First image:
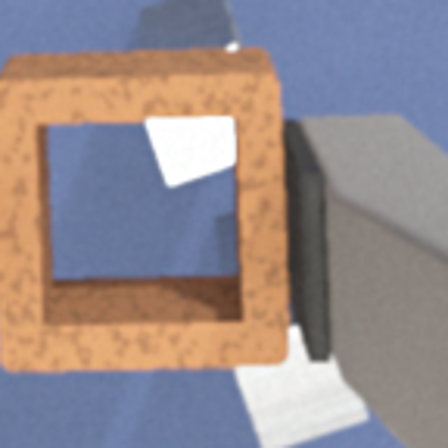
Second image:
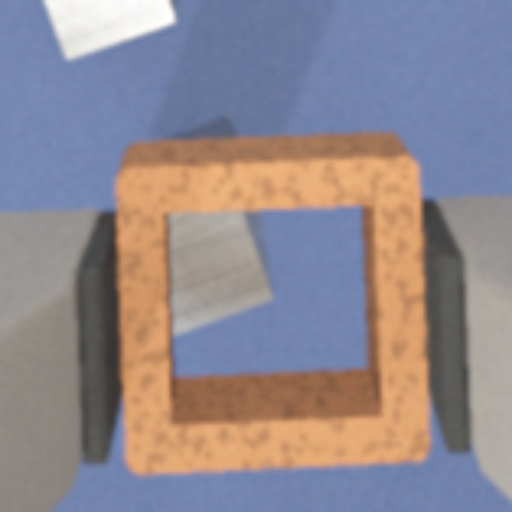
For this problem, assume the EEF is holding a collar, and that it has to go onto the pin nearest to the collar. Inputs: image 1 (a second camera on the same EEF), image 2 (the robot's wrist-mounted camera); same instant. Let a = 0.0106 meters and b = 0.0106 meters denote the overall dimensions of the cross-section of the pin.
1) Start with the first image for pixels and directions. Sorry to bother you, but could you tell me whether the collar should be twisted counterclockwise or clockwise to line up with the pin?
Counterclockwise

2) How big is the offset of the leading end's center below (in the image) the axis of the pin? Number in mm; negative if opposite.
3

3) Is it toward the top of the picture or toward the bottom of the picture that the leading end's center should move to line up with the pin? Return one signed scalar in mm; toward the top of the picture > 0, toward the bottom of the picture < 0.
3
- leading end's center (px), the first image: [141, 183]
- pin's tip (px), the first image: [202, 114]
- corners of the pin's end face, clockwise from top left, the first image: [133, 80], [235, 45], [272, 148], [169, 184]
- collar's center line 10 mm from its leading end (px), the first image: [139, 221]
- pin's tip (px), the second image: [200, 264]
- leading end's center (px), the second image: [267, 275]
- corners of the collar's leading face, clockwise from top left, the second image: [123, 141], [400, 130], [411, 409], [133, 421]
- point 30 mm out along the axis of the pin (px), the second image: [199, 384]
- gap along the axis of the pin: 13 mm
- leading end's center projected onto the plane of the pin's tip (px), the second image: [261, 234]
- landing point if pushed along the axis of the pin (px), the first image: [144, 142]

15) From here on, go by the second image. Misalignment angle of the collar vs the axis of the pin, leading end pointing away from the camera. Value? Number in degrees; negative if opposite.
0.0
